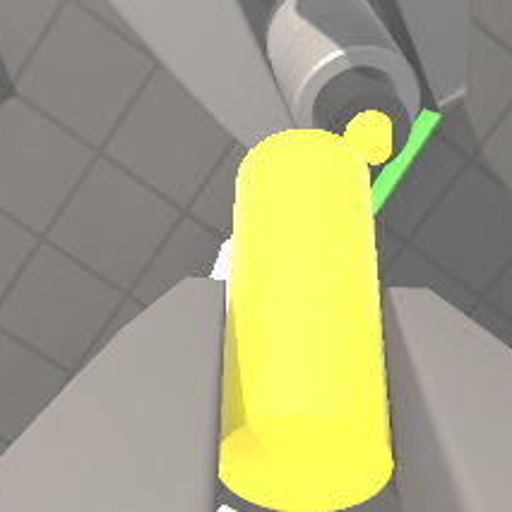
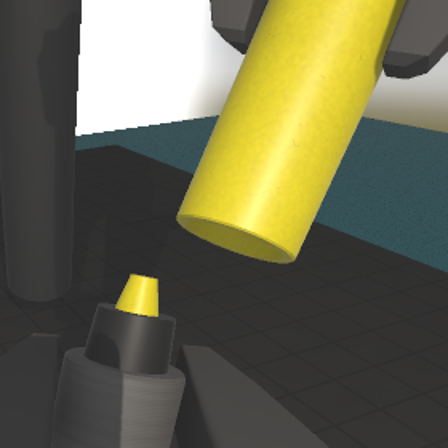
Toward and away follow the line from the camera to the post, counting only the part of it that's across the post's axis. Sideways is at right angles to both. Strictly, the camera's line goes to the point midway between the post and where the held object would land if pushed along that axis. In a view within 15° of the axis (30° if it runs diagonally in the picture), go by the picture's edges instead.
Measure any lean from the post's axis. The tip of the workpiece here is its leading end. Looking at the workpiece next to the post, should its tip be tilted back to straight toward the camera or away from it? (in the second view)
Its tip should be tilted back away from the camera.
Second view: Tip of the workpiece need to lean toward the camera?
No
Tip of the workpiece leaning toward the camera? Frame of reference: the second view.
Yes
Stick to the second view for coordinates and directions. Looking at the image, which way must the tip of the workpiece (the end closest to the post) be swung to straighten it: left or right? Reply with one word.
right
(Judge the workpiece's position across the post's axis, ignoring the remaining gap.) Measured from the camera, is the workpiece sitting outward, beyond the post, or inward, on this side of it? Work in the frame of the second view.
Inward
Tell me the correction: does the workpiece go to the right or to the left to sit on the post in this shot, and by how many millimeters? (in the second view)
To the left, 12.7 millimeters
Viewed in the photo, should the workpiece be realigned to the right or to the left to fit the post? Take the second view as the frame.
Left
